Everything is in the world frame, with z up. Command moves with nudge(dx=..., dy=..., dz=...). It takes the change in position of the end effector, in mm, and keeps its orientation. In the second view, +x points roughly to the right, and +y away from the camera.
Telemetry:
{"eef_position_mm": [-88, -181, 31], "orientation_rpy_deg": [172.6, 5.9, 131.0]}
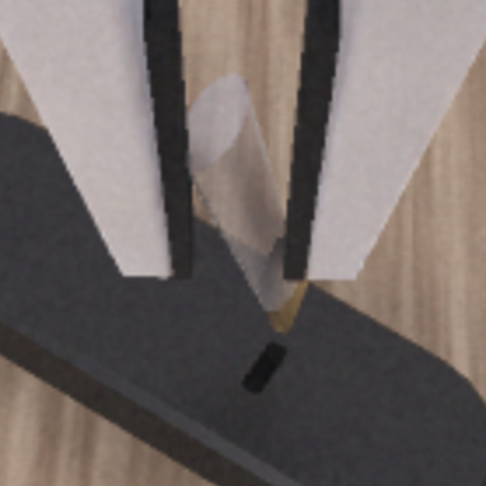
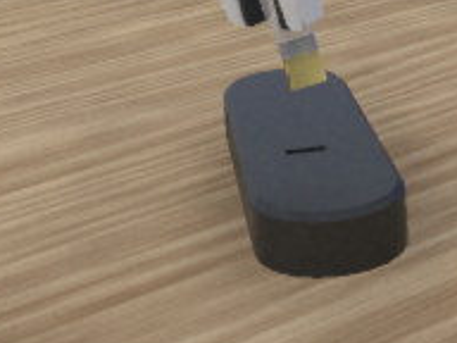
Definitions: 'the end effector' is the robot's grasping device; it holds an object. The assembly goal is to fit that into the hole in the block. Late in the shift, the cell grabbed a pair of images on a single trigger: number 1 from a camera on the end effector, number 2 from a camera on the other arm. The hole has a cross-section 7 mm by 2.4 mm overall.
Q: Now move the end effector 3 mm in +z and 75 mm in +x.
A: nudge(dx=75, dy=0, dz=3)
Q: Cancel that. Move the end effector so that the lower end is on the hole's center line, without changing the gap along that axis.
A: nudge(dx=-1, dy=0, dz=0)
